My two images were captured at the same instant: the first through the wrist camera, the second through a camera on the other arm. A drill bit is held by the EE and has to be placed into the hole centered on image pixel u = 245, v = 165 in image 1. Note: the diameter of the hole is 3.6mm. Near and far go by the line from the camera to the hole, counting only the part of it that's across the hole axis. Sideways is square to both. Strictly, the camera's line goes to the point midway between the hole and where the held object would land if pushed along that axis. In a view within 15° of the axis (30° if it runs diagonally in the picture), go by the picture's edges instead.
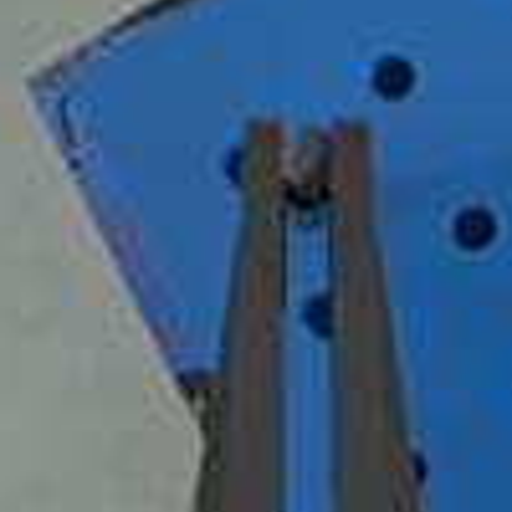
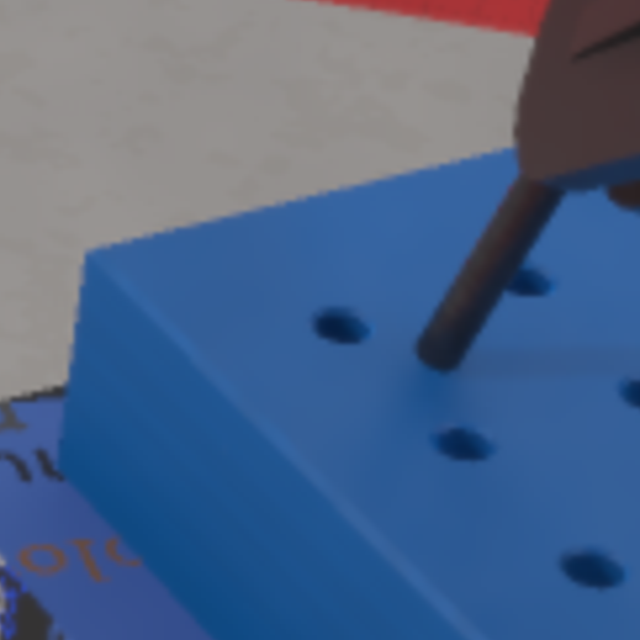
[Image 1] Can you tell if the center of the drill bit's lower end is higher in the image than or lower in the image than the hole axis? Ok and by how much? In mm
1.8 mm lower
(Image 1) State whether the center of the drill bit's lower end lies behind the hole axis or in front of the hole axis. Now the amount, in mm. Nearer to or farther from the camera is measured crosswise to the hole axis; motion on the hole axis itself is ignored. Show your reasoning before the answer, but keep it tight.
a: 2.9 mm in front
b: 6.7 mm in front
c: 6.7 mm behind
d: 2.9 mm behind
Image 1: leading end at (307, 213), hole at (245, 165)
Image 2: leading end at (434, 358), hole at (342, 324)
Let g be the gap along the axis, d the offset away from image 1's camera, and s the offset downward in image 1
s ≈ 1.8 mm
In image 1 it looks -6.1 mm out along the axis: 0.34 g + 0.94 d - 0.01 s = -6.1
In image 2 it looks -1.3 mm out along the axis: 0.84 g + 0.12 d - 0.54 s = -1.3
Solving: g = 0.6 mm, d = -6.7 mm
Final answer: b
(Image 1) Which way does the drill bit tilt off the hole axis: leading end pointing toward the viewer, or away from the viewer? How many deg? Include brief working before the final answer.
Leading end at (307, 213)
50 mm back along its center line: (307, 153)
If it were straight, that would be at (62, 123)
The difference has a component of 225.6 px toward the viewer
At about 15.85 px/mm, that's 225.6 / 15.85 = 14.2 mm
Its tail end leans asin(14.2 / 50) = 16° that way, so its leading end points away from the viewer
Final answer: 16° away
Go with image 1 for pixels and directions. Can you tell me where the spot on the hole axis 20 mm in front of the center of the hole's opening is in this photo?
(158, 130)
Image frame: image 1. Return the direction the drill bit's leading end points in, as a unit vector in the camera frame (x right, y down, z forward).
[0.00, 0.07, 1.00]
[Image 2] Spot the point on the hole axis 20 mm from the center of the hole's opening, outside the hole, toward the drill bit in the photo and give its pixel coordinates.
(392, 57)
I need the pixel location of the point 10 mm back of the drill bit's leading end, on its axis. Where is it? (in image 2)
(508, 239)
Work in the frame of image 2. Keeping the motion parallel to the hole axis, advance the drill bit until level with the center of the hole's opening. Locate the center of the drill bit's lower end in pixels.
(433, 366)
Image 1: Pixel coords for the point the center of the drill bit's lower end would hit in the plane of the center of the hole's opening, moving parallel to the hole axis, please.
(309, 214)
